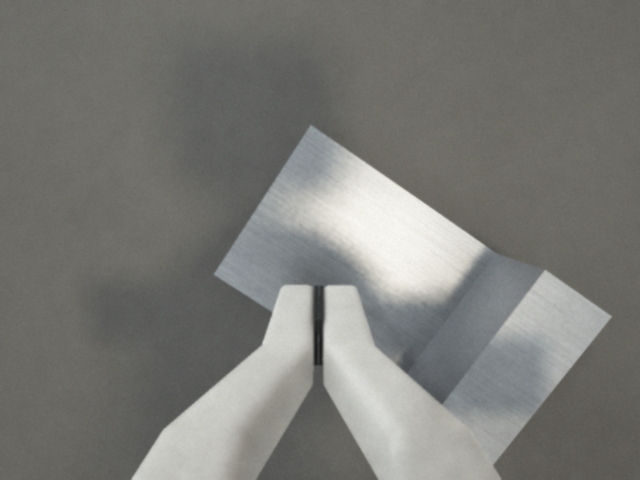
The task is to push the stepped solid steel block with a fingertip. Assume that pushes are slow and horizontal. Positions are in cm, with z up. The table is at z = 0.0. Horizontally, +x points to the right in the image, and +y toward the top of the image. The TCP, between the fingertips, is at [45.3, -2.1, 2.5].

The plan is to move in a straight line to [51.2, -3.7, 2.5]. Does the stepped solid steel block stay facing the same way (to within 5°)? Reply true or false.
false
